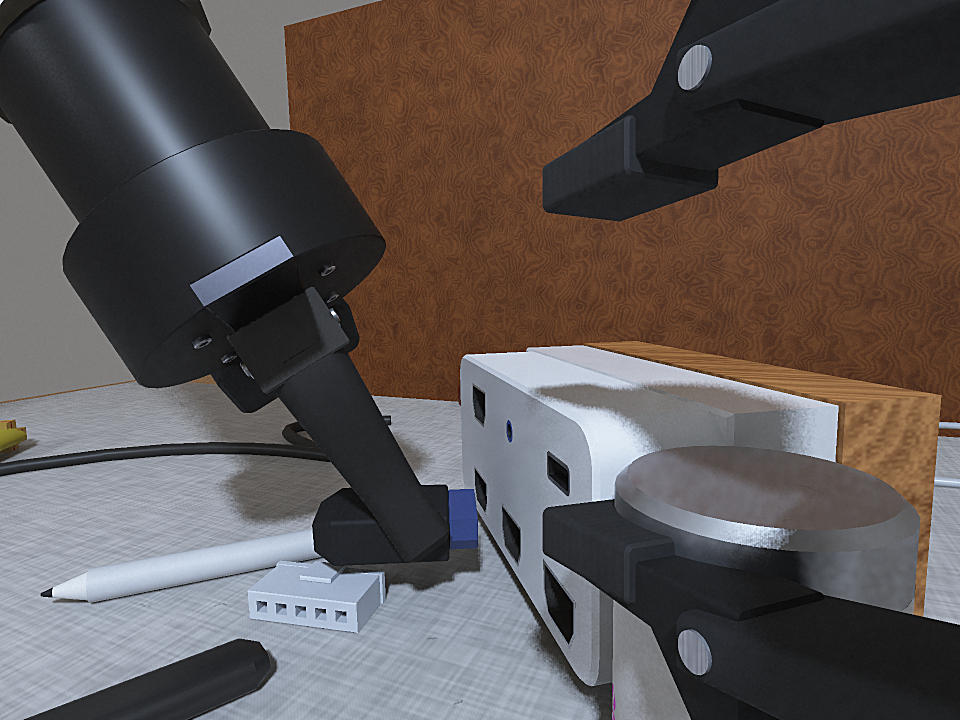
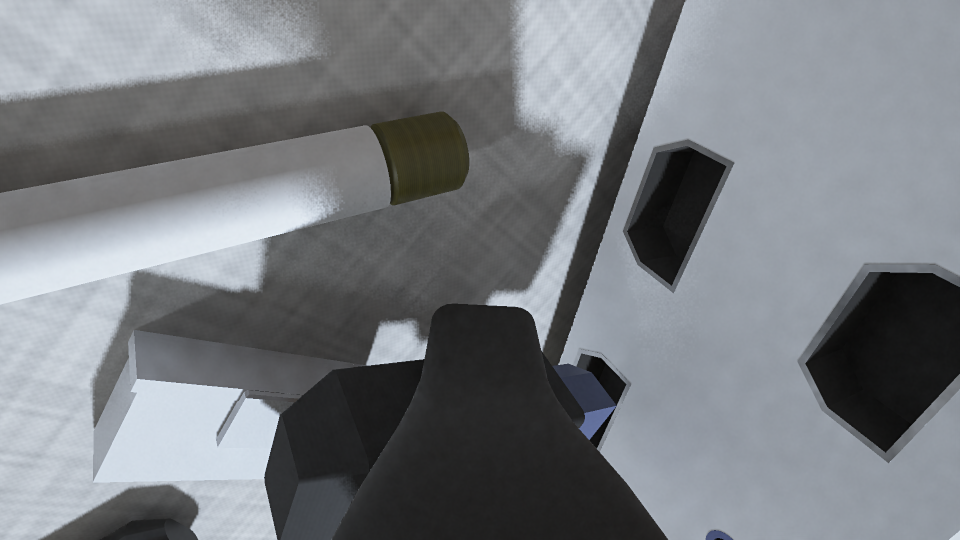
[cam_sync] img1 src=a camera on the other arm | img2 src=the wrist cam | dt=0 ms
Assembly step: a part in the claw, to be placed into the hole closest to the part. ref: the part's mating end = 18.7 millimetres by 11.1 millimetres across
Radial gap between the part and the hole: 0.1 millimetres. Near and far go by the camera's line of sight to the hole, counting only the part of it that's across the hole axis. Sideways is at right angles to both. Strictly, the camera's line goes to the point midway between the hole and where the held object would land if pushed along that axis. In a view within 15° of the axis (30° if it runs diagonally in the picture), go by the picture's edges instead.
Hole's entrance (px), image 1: (510, 535)
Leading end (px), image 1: (476, 519)
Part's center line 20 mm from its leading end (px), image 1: (409, 522)
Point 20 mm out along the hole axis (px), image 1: (445, 543)
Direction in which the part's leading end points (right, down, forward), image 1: [1.00, -0.02, 0.06]
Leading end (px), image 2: (569, 414)
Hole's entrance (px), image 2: (590, 399)
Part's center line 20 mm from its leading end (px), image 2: (471, 436)
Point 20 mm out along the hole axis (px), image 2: (500, 429)
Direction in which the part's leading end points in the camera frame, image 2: [0.81, -0.02, 0.58]
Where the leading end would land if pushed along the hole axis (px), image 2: (611, 399)
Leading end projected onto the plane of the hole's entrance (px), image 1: (506, 516)
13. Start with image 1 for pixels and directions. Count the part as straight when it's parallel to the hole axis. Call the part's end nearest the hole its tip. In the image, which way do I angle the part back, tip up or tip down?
Tip up
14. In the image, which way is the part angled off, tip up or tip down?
Tip down
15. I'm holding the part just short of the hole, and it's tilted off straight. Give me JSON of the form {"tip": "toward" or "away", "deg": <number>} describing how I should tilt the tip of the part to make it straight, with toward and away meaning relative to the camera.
{"tip": "away", "deg": 8}
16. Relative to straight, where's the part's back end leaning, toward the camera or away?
It's leaning away from the camera.
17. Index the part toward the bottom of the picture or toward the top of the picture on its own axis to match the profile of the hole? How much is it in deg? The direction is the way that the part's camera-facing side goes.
7 deg up
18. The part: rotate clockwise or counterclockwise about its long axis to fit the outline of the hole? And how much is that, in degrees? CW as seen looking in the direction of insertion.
7 deg counterclockwise
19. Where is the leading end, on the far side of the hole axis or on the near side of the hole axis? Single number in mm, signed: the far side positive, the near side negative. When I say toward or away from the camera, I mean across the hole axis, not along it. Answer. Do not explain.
2
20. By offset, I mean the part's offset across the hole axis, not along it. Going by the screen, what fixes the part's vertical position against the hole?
Bring it lower
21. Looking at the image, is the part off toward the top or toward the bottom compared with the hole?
It's off toward the top of the image.
